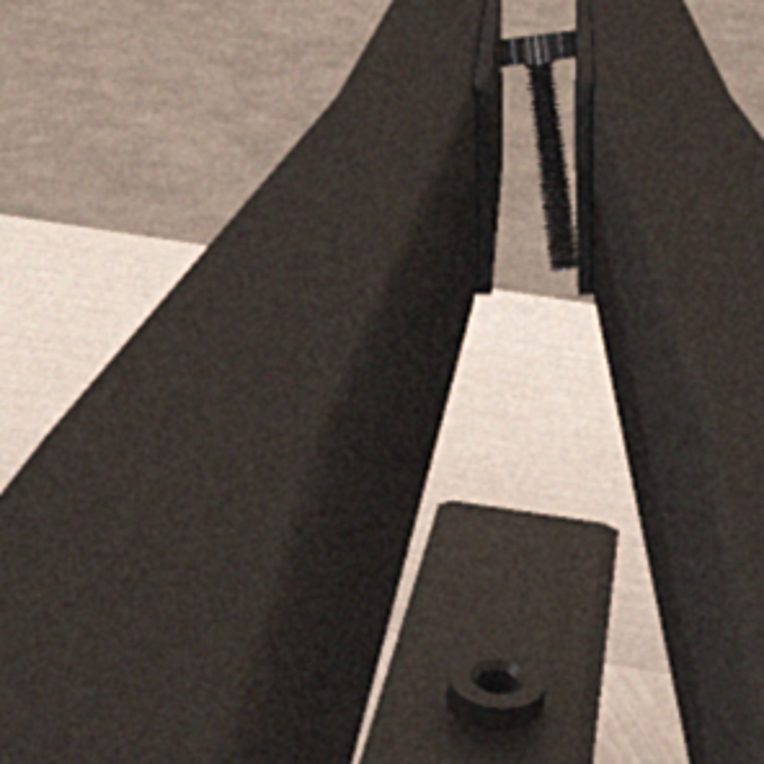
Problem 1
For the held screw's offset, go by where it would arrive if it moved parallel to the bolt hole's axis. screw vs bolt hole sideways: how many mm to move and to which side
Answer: 1.8 mm, left

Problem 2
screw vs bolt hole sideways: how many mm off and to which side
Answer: 1.8 mm, right

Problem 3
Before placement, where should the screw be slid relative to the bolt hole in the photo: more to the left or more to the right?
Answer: It should be slid more to the left.

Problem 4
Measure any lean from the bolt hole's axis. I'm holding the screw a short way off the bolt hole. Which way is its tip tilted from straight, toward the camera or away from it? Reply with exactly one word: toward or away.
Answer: toward

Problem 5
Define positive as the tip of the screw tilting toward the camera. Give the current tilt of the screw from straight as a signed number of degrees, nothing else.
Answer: 15

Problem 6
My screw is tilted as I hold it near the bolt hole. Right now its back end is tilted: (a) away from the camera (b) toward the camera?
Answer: a

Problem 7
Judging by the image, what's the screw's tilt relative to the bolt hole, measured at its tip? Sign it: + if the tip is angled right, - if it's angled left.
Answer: 14°

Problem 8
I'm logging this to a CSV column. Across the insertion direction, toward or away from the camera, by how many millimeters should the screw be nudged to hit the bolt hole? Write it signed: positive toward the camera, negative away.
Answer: -2.7

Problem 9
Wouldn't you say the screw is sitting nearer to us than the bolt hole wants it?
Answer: Yes
